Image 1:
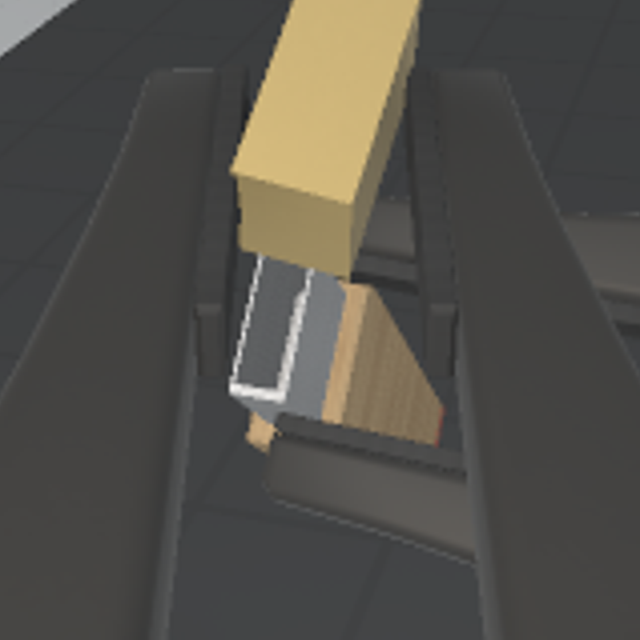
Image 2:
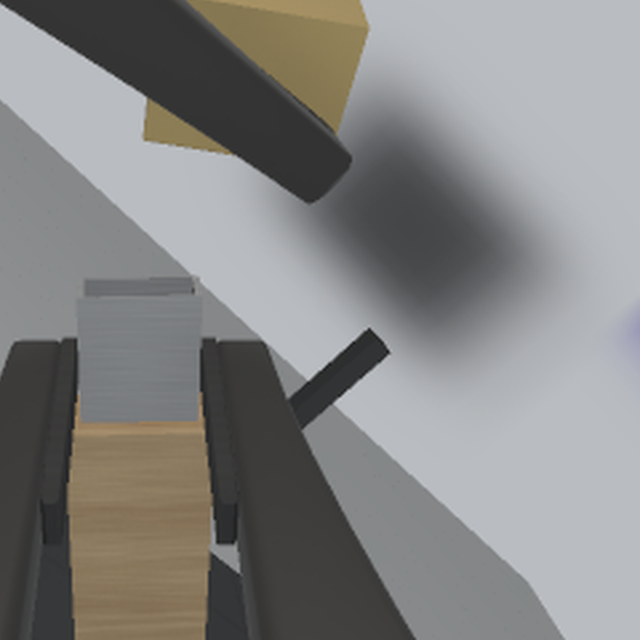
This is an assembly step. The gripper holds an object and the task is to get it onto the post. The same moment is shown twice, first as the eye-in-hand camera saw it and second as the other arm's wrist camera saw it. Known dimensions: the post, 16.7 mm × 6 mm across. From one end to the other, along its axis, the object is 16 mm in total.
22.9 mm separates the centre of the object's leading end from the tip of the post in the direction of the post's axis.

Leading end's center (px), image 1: [328, 165]
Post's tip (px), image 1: [273, 319]
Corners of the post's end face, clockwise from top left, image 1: [263, 240], [317, 248], [283, 402], [228, 392]
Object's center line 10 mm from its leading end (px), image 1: [328, 114]
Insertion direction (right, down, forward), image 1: [0.17, 0.32, 0.93]
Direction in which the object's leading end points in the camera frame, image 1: [0.00, 0.43, 0.90]
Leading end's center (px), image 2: [233, 136]
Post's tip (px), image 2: [138, 286]
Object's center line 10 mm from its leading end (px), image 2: [253, 52]
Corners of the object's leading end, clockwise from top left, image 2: [146, 103], [317, 131], [325, 171], [142, 141]
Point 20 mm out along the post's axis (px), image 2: [138, 140]
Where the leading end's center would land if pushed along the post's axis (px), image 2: [224, 313]
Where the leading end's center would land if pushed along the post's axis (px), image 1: [365, 235]
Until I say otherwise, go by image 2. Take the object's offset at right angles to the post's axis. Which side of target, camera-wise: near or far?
Near.
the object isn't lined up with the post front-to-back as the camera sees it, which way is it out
forward, toward the camera
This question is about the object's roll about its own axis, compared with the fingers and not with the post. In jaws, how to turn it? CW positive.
-16.8°
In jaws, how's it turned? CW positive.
+16.8°
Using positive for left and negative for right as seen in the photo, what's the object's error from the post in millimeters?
-11 mm
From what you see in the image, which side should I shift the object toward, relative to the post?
The left
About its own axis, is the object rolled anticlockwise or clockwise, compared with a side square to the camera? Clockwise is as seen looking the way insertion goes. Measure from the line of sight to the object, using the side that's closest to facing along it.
Anticlockwise
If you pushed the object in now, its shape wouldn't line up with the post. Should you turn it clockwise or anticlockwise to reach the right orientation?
Turn it anticlockwise.
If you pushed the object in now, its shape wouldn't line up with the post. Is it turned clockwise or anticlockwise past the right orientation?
It's turned clockwise past it.
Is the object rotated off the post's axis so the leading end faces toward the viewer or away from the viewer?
Away
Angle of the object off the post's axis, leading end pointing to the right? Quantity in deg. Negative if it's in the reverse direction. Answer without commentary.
-9.2
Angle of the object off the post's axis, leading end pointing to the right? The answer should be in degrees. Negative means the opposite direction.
-9.2
